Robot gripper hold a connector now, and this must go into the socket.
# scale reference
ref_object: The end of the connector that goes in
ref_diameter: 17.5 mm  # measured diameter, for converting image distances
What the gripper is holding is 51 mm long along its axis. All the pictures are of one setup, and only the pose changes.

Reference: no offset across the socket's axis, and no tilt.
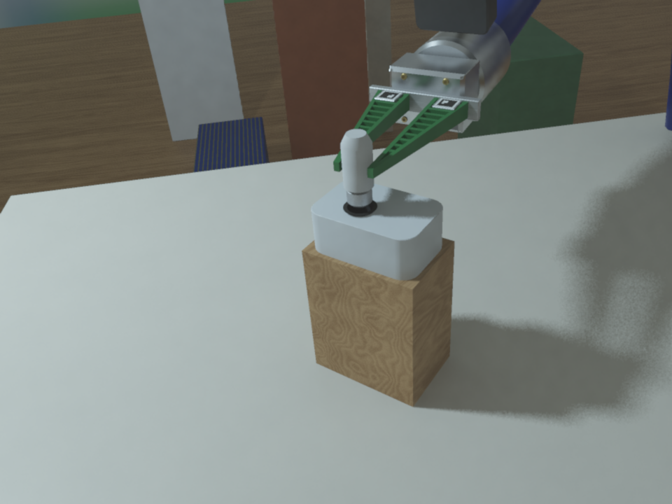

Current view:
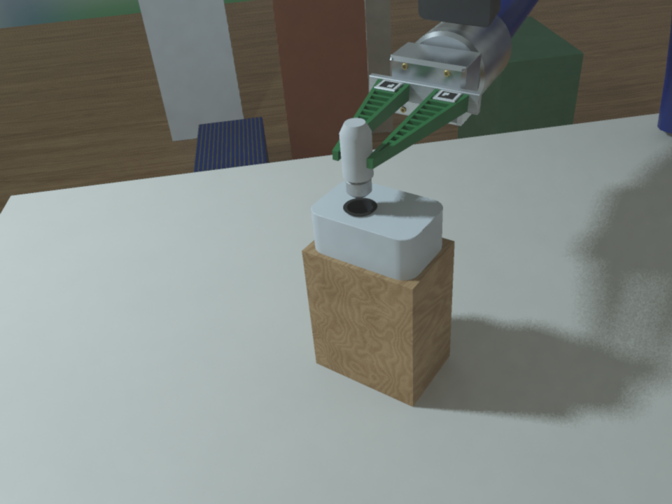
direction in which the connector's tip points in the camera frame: [0.08, 0.81, 0.58]

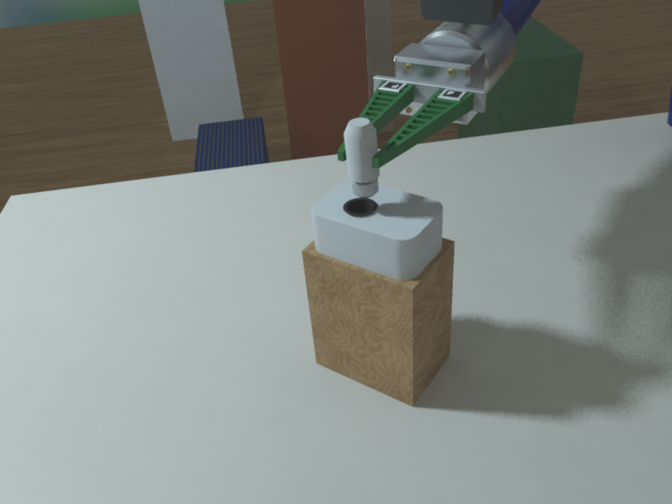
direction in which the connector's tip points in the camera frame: [0.11, 0.81, 0.57]

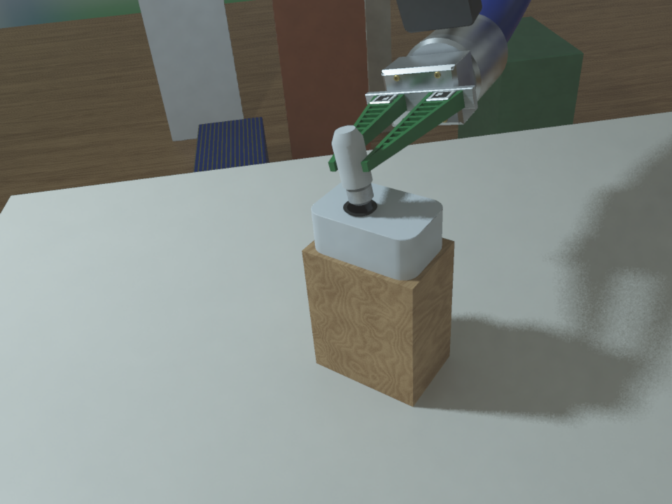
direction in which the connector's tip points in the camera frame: [0.23, 0.84, 0.49]

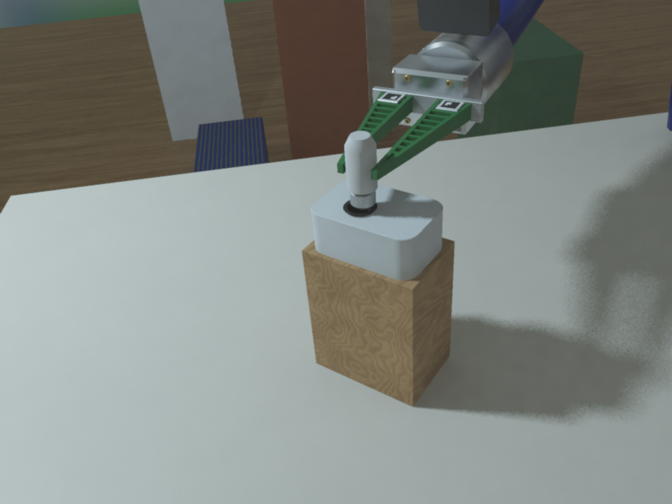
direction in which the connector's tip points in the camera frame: [0.07, 0.81, 0.58]

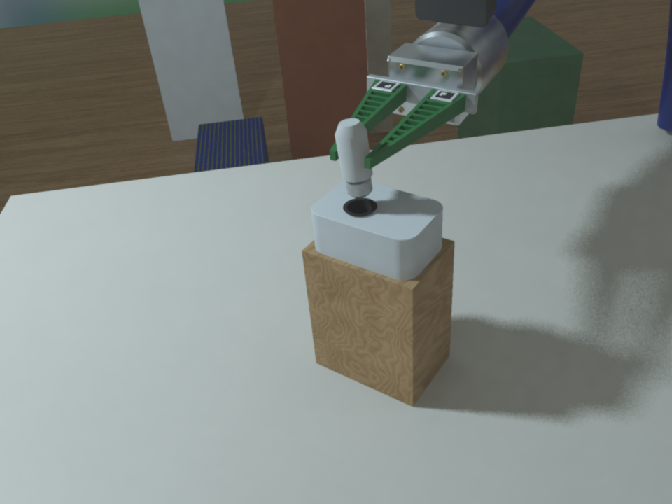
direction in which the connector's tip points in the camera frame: [0.16, 0.83, 0.54]

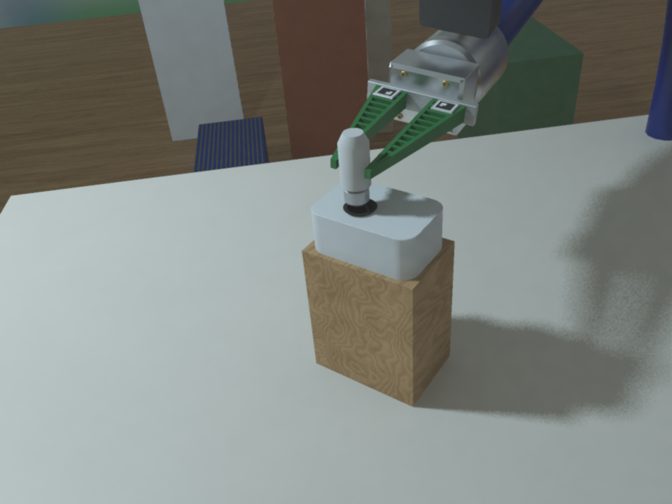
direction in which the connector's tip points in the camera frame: [0.07, 0.81, 0.58]

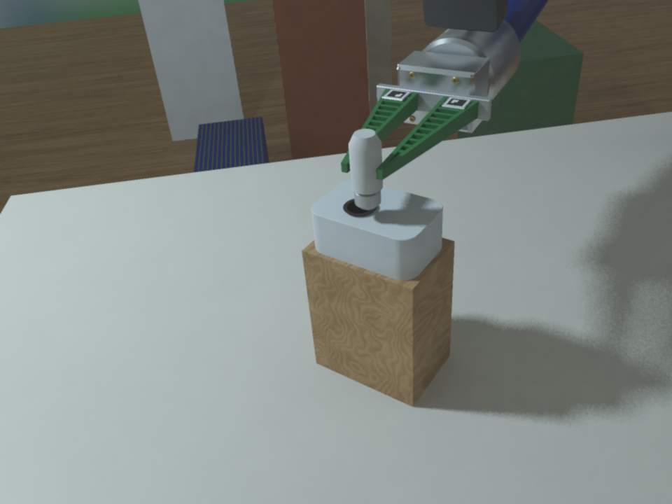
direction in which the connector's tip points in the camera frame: [0.07, 0.81, 0.58]
